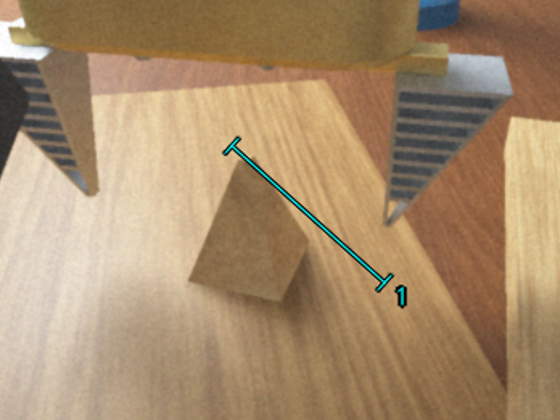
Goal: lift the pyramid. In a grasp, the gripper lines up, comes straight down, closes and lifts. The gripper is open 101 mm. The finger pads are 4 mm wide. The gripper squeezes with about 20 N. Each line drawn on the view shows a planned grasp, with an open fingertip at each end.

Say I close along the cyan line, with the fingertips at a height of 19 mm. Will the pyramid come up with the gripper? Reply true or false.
false
